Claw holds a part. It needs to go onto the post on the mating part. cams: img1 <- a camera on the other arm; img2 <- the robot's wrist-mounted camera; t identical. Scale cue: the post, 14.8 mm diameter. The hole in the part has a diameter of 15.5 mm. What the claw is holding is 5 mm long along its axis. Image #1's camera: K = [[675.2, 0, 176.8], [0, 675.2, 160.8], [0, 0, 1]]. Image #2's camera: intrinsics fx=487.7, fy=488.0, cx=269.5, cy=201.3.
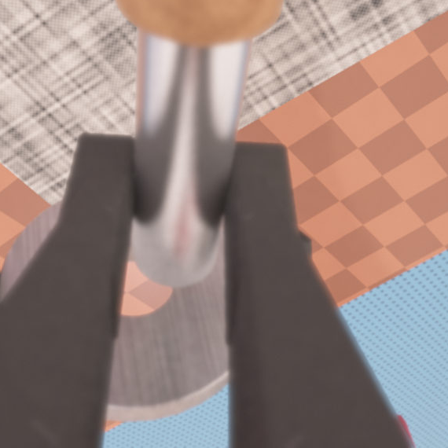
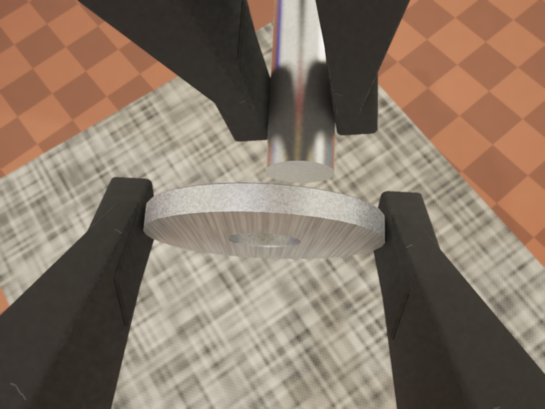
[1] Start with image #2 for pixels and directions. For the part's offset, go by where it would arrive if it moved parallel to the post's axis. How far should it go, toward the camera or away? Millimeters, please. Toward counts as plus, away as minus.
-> +1.6 mm
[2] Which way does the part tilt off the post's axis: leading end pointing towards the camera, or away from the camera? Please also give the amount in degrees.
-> 0°
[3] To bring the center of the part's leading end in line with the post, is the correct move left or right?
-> Right
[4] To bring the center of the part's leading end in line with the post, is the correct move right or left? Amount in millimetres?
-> Right, 7.0 mm
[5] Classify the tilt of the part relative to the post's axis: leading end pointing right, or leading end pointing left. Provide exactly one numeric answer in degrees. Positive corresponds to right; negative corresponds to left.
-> 0
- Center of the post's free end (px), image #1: (174, 251)
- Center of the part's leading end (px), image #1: (133, 279)
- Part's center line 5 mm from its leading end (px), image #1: (133, 294)
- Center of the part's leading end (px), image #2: (265, 217)
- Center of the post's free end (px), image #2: (299, 172)
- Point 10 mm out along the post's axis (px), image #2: (298, 217)
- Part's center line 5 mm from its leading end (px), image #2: (264, 240)
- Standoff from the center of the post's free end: 9.9 mm
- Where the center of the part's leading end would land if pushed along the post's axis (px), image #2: (267, 173)
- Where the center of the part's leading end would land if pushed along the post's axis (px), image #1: (134, 247)
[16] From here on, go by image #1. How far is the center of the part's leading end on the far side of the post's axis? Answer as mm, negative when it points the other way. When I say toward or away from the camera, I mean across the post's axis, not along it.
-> 0.4
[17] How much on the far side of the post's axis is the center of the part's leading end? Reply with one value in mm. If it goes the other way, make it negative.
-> 0.4
